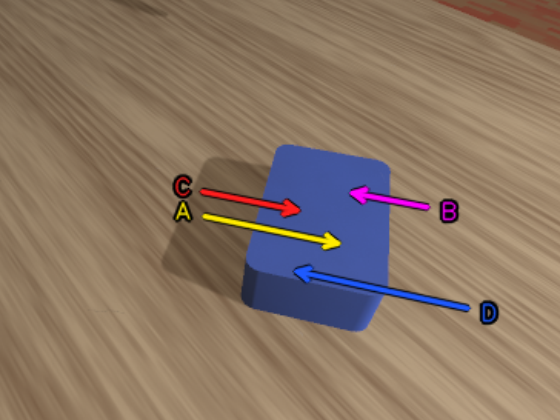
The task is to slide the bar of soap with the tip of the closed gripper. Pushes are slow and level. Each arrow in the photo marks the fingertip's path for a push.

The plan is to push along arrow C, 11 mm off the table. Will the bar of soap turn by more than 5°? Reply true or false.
true
